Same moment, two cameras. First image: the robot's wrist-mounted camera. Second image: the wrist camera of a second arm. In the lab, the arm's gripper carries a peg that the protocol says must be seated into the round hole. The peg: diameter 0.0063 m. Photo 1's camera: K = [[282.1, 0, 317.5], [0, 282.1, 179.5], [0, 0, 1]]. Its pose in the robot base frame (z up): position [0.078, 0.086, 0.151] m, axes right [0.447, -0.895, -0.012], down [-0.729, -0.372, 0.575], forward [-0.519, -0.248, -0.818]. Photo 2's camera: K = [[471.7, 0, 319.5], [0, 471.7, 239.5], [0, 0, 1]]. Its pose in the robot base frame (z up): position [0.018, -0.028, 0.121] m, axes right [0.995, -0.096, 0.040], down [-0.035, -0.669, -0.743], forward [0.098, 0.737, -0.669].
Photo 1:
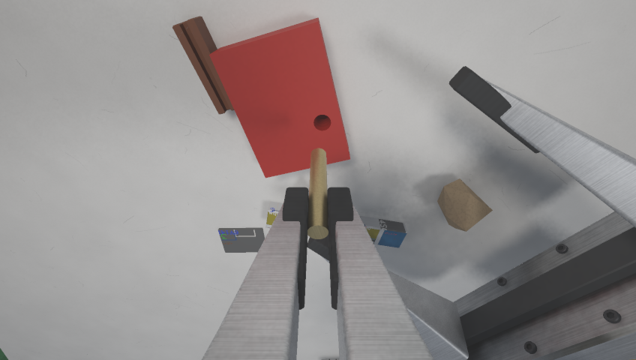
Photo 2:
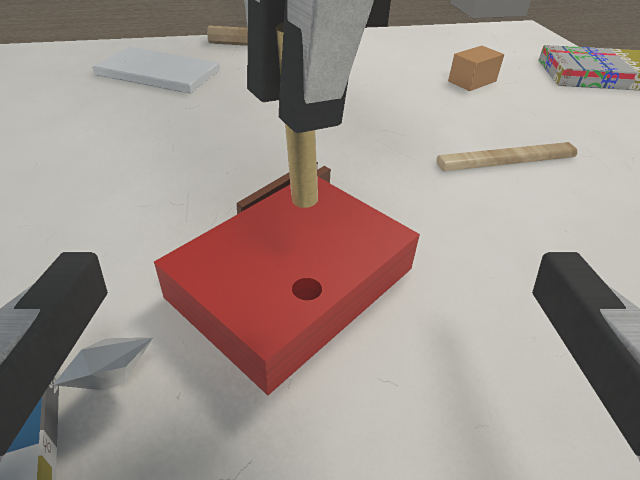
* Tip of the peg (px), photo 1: (318, 154)
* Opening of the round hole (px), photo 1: (322, 122)
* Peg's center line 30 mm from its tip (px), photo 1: (318, 208)
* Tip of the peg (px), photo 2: (304, 199)
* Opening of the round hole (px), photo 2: (306, 288)
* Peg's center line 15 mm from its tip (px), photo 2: (301, 145)
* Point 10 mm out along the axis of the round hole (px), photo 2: (307, 263)
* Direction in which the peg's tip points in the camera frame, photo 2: [0.03, 0.71, 0.70]
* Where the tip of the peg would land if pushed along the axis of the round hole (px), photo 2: (302, 285)
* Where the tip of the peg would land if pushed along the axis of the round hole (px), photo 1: (319, 123)

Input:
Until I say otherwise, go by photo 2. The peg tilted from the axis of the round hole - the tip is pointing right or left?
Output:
Right

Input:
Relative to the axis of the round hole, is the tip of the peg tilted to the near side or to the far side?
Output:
Far side

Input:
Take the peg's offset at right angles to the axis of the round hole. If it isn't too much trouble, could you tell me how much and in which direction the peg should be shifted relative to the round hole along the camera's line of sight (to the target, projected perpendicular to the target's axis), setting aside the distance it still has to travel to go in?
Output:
1.1 mm toward the camera

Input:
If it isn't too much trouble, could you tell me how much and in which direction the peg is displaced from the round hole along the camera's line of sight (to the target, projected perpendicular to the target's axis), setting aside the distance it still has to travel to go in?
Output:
1.1 mm away from the camera

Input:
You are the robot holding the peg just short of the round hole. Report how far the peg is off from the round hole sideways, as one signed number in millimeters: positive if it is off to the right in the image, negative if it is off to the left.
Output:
-1.1 mm

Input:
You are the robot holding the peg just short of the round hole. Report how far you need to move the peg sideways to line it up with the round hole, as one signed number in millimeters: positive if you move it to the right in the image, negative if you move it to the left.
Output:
+1.1 mm
